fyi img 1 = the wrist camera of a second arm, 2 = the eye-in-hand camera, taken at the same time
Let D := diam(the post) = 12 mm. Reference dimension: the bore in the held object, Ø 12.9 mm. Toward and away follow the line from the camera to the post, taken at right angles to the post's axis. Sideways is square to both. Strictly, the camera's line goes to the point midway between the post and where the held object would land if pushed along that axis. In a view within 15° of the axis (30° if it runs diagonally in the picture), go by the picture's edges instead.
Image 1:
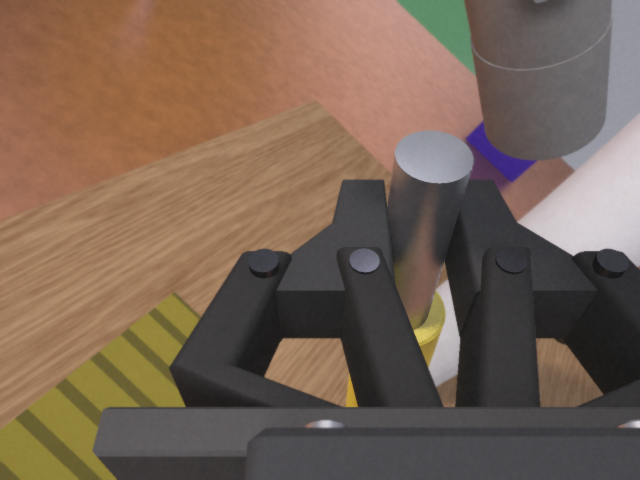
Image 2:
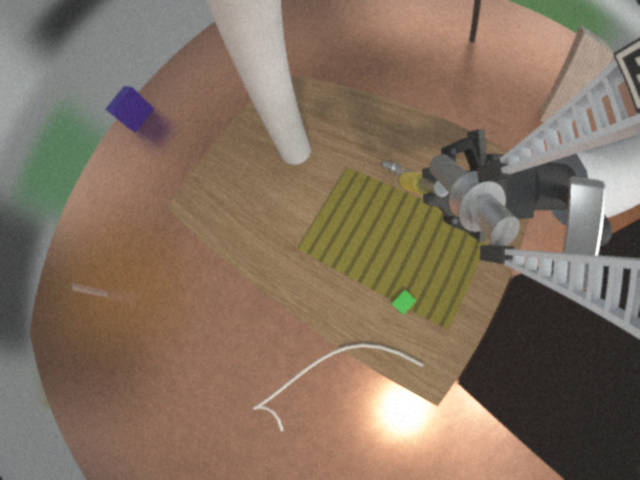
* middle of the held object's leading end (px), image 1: (542,119)
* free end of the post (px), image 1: (434,155)
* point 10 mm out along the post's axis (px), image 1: (446,101)
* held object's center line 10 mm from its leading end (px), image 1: (540,65)
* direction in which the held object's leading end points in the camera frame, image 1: [0.35, 0.55, 0.76]
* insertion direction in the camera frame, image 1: [0.00, 0.63, 0.78]
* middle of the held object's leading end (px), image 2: (440,165)
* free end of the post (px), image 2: (441,188)
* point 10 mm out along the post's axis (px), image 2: (447,189)
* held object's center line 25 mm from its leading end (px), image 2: (456,180)
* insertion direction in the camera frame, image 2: [0.10, -0.27, 0.96]
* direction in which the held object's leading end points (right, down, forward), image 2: [0.01, -0.58, 0.81]
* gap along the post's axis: 5.1 mm
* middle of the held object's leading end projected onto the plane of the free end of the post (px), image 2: (437,165)
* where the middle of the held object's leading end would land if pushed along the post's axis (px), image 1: (532,145)
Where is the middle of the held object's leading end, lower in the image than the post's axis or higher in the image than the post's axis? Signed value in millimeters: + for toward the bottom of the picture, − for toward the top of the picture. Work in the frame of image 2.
-15.2
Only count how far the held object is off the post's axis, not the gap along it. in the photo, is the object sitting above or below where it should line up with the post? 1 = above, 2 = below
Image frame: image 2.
1
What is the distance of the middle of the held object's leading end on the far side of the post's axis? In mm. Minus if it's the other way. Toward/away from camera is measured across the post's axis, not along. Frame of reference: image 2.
-4.4
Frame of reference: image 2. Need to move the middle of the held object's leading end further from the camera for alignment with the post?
yes
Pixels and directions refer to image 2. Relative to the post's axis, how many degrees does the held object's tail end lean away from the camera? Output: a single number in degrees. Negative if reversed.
5
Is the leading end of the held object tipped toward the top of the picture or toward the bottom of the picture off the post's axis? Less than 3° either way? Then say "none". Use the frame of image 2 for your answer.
up
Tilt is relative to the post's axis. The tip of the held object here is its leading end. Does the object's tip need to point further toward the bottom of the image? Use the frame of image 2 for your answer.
Yes
